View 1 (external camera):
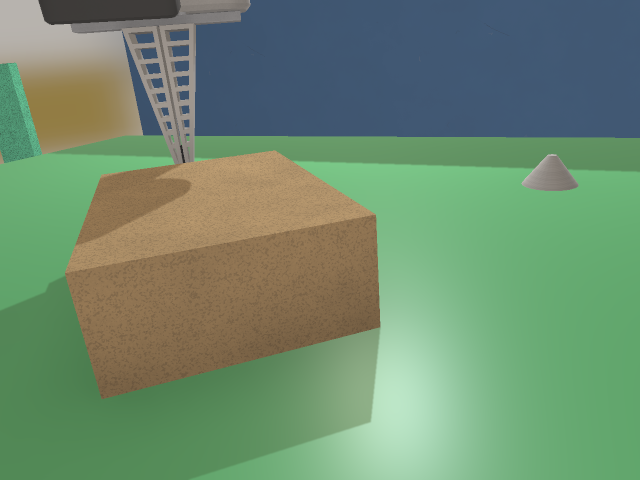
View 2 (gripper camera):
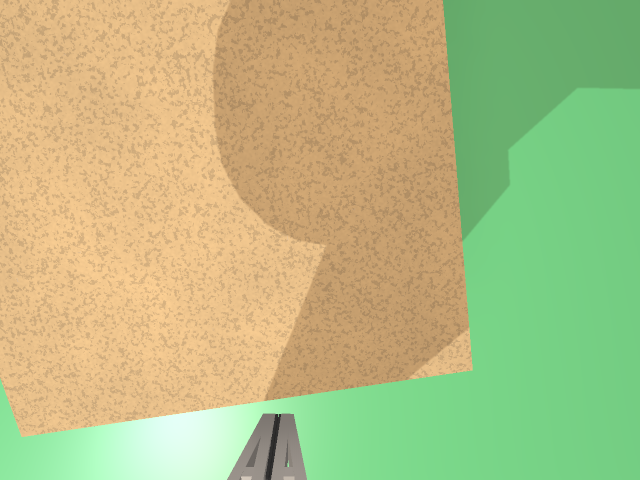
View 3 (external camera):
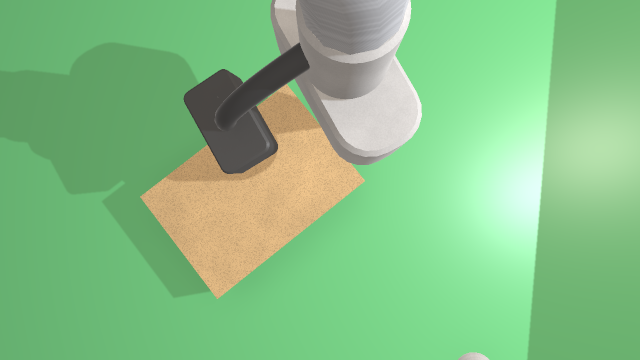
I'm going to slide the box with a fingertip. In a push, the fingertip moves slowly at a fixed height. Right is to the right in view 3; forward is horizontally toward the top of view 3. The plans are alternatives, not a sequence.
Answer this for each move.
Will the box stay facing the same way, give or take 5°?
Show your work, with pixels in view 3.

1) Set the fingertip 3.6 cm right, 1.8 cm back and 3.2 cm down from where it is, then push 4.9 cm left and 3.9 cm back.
Center of mass: (257, 190)
Path: (368, 145) to (321, 182)
Looking along the push, its line passes 3.2 cm left of the center of mass.
Pushing on the left turns it clockwise.
Answer: No

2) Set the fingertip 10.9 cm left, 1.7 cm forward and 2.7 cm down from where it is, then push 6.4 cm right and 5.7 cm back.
Center of mass: (257, 190)
Path: (231, 111) to (291, 165)
Looking along the push, its line passes 4.2 cm left of the center of mass.
Pushing on the left turns it clockwise.
Answer: No

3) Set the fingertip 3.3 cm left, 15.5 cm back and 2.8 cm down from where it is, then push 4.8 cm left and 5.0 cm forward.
Center of mass: (257, 190)
Path: (302, 277) to (255, 227)
Looking along the push, its line passes 2.8 cm left of the center of mass.
Pushing on the left turns it clockwise.
Answer: No
